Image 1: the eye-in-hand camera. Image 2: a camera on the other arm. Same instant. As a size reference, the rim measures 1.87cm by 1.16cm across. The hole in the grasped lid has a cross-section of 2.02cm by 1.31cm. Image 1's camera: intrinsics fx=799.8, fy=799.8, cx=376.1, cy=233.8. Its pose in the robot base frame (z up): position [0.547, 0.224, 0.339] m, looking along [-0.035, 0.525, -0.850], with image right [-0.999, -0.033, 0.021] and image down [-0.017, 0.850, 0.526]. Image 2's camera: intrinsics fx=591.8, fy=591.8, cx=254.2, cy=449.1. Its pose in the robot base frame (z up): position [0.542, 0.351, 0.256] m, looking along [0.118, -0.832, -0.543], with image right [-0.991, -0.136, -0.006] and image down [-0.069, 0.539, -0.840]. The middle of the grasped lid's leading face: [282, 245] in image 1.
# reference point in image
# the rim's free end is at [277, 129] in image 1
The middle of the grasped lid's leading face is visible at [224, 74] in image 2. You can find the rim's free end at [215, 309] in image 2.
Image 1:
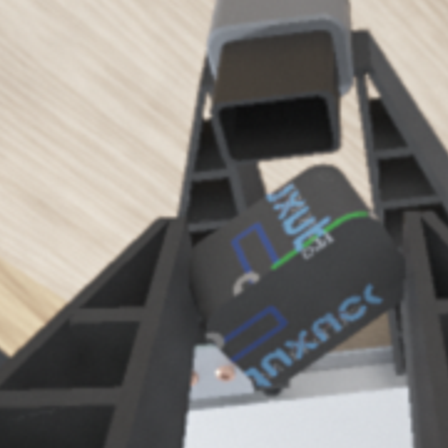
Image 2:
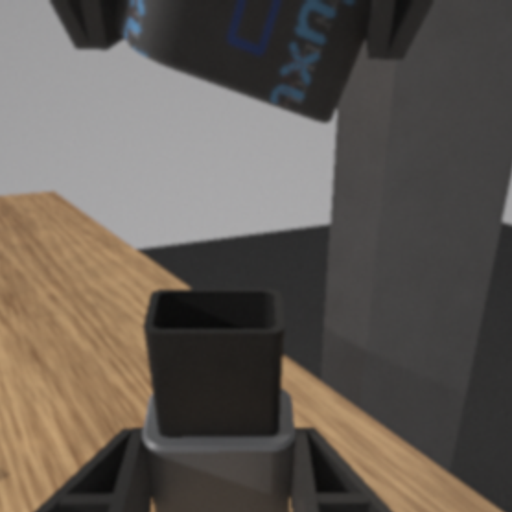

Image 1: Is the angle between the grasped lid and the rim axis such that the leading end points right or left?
Left
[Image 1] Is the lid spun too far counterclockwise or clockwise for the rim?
Counterclockwise
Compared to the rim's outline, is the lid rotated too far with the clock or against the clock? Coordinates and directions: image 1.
against
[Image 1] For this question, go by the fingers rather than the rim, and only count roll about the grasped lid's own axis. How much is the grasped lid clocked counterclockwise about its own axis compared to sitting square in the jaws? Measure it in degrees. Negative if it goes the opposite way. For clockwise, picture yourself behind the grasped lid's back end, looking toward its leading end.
28.1
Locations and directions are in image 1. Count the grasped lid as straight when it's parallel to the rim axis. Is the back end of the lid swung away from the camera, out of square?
No
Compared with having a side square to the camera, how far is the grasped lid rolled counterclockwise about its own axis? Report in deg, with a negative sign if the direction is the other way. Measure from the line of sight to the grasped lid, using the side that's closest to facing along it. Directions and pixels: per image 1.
8.5
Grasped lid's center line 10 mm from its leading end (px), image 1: [308, 294]
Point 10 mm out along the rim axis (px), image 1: [274, 169]
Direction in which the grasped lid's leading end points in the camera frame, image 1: [-0.39, -0.54, 0.74]
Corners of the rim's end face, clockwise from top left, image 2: [151, 288], [281, 289], [285, 332], [141, 332]
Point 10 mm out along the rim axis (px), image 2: [212, 238]
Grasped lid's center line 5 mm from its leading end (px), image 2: [240, 20]
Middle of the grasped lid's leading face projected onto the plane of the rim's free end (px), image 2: [229, 305]
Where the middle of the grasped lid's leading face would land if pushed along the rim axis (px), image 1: [288, 120]
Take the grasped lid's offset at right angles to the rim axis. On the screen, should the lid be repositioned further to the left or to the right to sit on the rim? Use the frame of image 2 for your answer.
It should be repositioned further to the left.
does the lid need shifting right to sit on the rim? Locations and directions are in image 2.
no
